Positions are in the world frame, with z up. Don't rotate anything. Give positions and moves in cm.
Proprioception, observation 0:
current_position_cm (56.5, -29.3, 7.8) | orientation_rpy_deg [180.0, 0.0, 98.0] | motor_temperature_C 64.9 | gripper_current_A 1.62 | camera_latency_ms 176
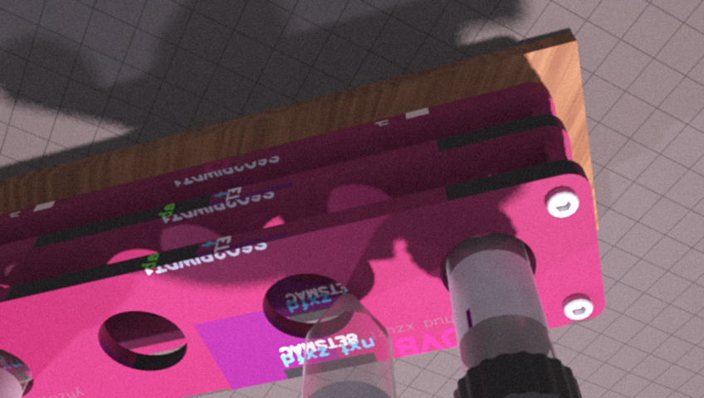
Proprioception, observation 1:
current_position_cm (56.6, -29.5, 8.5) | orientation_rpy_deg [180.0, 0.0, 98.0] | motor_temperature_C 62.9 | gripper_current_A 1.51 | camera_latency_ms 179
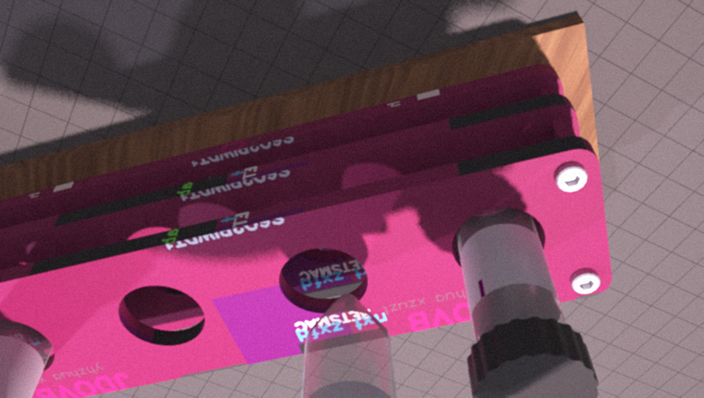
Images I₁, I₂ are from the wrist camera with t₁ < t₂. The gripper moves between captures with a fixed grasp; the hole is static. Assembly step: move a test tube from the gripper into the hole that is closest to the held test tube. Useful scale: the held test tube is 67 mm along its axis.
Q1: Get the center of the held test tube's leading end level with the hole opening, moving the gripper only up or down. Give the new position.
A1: (56.6, -29.5, 7.8)

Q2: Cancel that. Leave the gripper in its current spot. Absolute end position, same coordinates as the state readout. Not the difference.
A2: (56.6, -29.5, 8.5)

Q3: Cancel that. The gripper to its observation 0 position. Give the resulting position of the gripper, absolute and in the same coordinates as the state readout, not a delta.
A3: (56.5, -29.3, 7.8)
